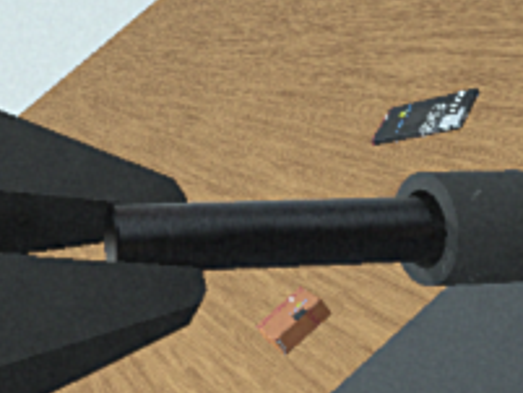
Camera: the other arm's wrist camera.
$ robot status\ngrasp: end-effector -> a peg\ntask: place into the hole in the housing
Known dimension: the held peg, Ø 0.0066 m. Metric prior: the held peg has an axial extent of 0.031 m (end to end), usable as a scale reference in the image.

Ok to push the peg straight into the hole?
Yes. It's lined up and straight, so push it straight in.
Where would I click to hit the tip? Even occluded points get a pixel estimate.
(416, 229)
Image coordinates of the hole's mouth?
(422, 228)
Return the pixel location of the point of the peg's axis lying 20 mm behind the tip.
(224, 235)
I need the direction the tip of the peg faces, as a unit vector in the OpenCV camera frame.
[0.99, -0.02, 0.15]
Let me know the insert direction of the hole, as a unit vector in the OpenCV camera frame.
[0.99, -0.02, 0.15]
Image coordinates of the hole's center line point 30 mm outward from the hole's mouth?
(129, 239)
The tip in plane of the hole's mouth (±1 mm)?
Yes
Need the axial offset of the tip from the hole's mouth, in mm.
0.7
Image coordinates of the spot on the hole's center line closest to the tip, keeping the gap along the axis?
(416, 229)
